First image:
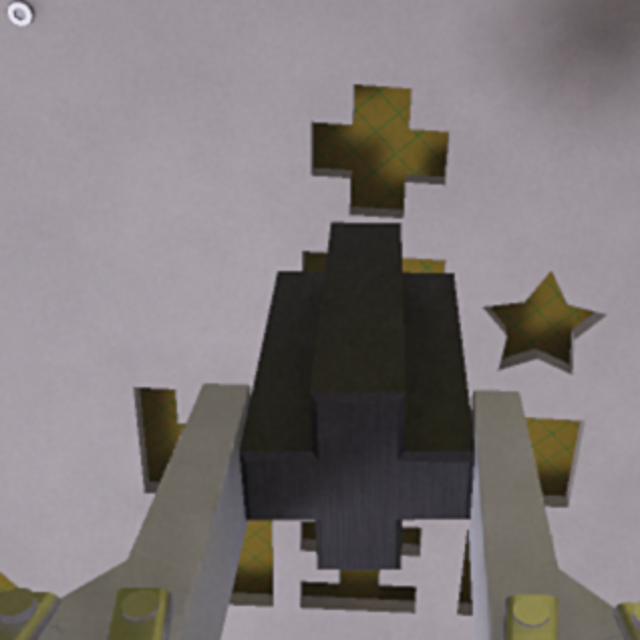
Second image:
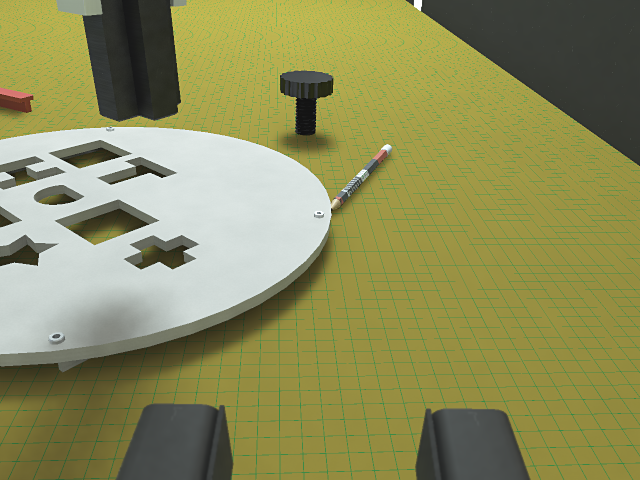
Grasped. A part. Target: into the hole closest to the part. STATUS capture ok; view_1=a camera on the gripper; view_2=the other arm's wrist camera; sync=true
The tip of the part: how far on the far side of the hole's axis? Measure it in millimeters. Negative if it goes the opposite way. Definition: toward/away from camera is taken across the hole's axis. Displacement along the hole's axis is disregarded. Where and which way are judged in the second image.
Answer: 3.4

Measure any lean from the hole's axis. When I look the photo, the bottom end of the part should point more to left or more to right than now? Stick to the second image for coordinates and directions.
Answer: left

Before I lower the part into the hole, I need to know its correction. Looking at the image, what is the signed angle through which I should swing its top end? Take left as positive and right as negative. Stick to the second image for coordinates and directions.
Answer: -2°

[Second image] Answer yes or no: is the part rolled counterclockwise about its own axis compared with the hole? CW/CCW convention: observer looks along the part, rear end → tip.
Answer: Yes

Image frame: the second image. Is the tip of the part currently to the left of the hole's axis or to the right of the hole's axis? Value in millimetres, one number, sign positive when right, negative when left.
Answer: -3.0

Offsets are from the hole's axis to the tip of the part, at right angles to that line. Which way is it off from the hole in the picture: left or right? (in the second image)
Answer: Left

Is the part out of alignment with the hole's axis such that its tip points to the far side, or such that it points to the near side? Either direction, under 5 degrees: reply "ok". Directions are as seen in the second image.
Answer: ok
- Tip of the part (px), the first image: (366, 298)
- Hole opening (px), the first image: (379, 154)
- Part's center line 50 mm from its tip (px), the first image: (360, 440)
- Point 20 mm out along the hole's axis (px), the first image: (376, 180)
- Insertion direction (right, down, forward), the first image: [-0.01, -0.52, 0.85]
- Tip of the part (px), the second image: (141, 110)
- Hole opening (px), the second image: (162, 251)
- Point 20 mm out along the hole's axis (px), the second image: (159, 218)
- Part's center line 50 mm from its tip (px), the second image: (126, 2)
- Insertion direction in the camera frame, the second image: [-0.04, 0.88, 0.48]
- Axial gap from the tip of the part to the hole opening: 78.0 mm
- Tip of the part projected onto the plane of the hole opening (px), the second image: (156, 249)
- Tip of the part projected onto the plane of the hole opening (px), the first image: (381, 169)
